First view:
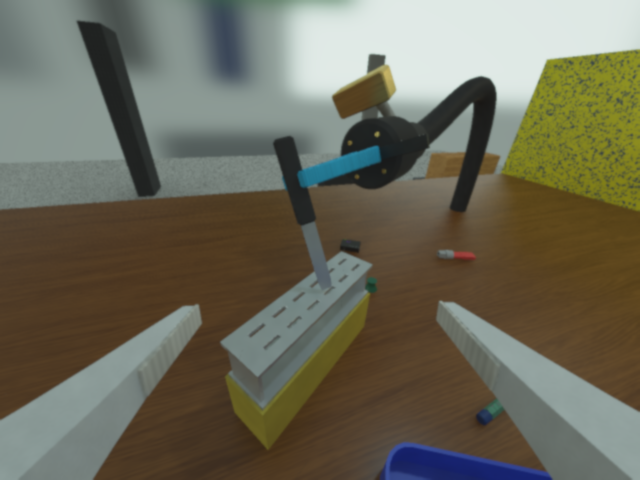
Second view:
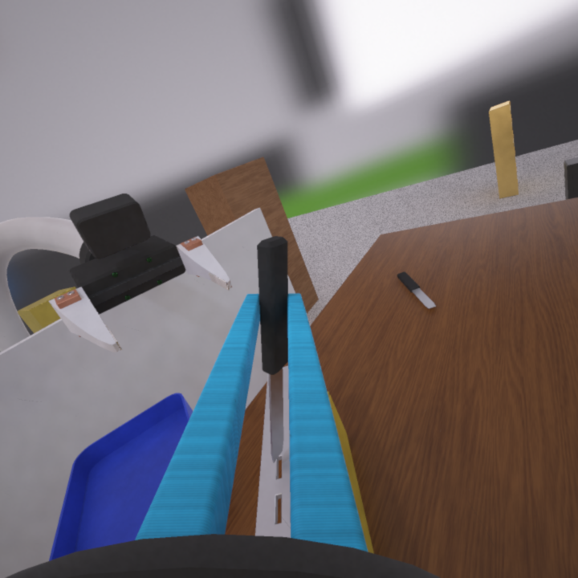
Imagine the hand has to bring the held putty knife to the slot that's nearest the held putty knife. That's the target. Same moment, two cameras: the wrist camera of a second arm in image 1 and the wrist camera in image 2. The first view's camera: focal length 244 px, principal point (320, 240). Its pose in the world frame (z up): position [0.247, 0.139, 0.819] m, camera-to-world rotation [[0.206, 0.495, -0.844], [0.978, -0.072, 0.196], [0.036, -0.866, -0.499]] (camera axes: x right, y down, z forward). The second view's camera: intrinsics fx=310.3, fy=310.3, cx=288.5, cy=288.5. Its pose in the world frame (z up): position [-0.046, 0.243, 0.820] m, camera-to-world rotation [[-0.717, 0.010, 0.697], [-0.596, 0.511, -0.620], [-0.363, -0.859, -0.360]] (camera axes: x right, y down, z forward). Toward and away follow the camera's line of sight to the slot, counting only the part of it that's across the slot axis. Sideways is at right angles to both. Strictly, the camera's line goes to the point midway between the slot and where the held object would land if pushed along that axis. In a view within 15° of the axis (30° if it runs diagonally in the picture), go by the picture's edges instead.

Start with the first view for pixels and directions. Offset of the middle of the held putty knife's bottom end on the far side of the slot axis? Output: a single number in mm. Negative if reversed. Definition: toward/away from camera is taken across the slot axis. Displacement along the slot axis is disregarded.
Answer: -2

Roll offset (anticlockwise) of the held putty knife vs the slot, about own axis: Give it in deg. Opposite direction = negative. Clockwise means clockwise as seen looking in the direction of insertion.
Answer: -30.5

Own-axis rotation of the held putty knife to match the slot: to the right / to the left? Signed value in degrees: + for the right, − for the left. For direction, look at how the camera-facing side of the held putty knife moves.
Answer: 30.5

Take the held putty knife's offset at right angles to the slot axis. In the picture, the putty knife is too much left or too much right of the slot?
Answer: Too much left

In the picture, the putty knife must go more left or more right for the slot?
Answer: More right

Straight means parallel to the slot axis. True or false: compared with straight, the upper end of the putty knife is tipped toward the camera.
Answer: False

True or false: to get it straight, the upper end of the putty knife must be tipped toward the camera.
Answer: True

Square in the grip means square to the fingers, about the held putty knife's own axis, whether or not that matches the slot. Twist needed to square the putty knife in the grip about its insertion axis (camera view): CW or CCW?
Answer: CCW

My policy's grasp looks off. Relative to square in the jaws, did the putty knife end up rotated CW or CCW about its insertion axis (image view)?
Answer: CW

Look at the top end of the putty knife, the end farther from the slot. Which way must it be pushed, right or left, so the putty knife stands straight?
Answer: Right

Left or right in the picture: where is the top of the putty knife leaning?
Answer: Left
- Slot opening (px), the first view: (329, 290)
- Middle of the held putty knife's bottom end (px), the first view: (326, 288)
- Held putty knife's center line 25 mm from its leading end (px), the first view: (319, 263)
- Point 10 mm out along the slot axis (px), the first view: (330, 281)
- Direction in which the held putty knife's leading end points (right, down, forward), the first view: [0.26, 0.92, 0.30]
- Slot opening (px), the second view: (278, 466)
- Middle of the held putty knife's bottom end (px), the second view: (277, 456)
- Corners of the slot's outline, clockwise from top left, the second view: (276, 456), (281, 455), (281, 477), (275, 479)
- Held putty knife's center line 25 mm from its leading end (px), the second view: (277, 423)
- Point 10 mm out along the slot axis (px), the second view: (272, 455)
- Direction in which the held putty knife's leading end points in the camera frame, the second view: [0.00, 0.93, 0.36]
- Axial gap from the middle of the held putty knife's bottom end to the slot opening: 4 mm
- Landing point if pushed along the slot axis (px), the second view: (280, 461)
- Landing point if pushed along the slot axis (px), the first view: (326, 291)
